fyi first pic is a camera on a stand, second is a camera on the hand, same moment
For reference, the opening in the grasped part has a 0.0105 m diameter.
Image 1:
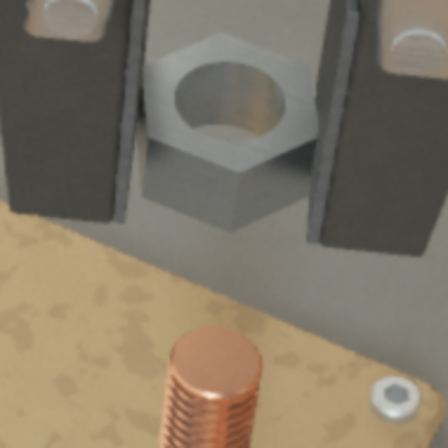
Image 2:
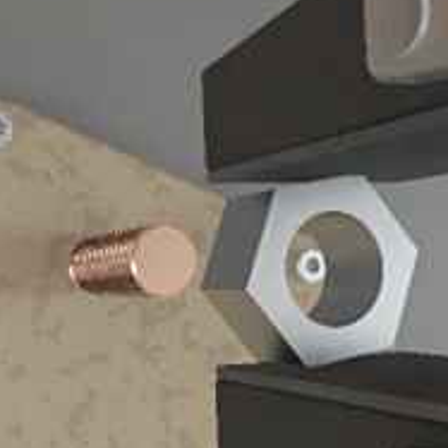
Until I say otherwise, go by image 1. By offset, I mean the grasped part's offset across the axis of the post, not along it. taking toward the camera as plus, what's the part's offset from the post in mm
-1 mm
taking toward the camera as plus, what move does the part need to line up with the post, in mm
+1 mm
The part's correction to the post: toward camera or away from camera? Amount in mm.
Toward camera, 1 mm.
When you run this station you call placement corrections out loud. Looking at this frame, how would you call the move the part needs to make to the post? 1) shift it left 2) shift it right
2
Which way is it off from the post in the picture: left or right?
Left
